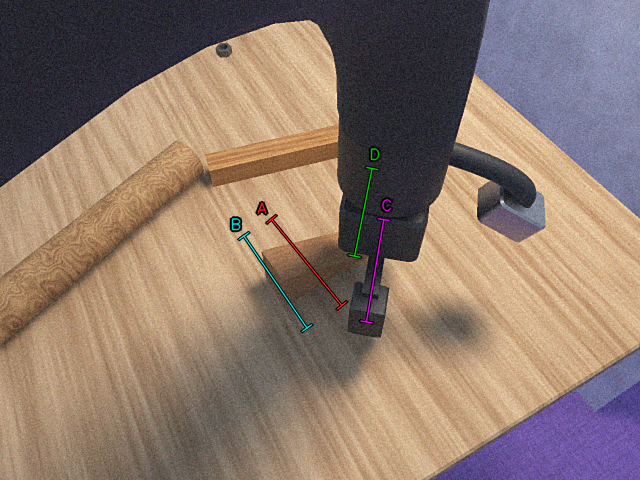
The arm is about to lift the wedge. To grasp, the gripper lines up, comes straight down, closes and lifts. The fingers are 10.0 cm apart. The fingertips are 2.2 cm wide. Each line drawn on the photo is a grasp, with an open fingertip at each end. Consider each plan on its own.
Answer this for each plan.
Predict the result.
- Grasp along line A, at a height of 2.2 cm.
It's held firmly, and lifts cleanly.
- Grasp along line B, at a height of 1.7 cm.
It's held firmly, and lifts cleanly.
